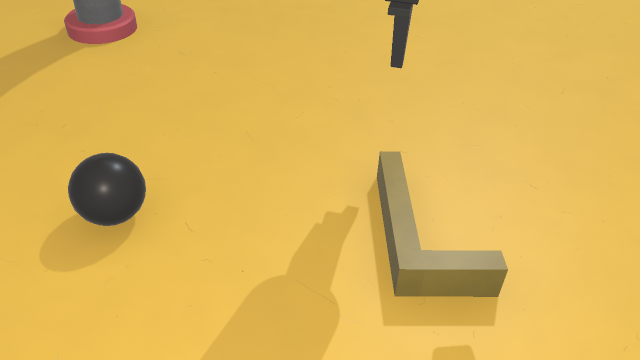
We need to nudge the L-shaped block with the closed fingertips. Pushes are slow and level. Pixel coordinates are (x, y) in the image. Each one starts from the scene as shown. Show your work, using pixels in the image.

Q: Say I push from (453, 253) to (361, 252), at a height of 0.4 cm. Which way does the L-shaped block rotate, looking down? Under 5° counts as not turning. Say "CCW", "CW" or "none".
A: Center of mass: (415, 232)
Looking along the push, its line passes 1.2 cm left of the center of mass.
Pushing on the left turns it clockwise.
Answer: CW

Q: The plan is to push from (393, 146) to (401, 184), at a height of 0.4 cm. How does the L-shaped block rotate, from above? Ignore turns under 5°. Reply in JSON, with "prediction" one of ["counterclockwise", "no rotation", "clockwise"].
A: Center of mass: (415, 232)
The line of the push goes through the center of mass.
That leaves almost no lever to turn it.
Answer: {"prediction": "no rotation"}

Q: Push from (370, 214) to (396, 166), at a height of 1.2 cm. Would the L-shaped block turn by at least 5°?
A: Center of mass: (415, 232)
Looking along the push, its line passes 4.1 cm left of the center of mass.
Pushing on the left turns it clockwise.
Answer: Yes.

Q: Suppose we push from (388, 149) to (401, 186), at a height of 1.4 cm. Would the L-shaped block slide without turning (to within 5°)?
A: Center of mass: (415, 232)
Looking along the push, its line passes 0.2 cm left of the center of mass.
That leaves almost no lever to turn it.
Answer: Yes.

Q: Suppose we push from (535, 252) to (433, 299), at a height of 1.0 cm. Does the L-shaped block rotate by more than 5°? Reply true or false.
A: Center of mass: (415, 232)
Looking along the push, its line passes 5.8 cm left of the center of mass.
Pushing on the left turns it clockwise.
Answer: true
